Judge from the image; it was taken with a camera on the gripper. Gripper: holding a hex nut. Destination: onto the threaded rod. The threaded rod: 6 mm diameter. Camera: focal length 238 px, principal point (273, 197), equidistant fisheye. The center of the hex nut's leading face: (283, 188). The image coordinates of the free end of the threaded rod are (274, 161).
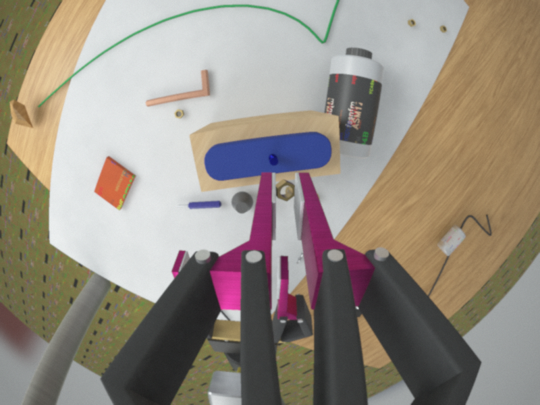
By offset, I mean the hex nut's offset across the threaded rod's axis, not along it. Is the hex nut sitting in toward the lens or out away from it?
out
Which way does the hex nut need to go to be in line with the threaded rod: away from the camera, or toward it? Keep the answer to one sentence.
It needs to go toward the camera.
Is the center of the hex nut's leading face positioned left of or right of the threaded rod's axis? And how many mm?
right, 0.6 mm
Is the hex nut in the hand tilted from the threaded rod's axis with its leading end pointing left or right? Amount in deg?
Can't tell exactly from this view: probably between 17° left and 13° right. I'd look again from closer, or from another side.
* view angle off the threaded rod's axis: 15°
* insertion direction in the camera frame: [-0.07, -0.39, 0.92]
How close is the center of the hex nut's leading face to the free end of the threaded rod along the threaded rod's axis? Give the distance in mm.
Unclear from this far: roughly 27 to 44 mm. A closer look would settle it.
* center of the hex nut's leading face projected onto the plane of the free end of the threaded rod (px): (277, 170)
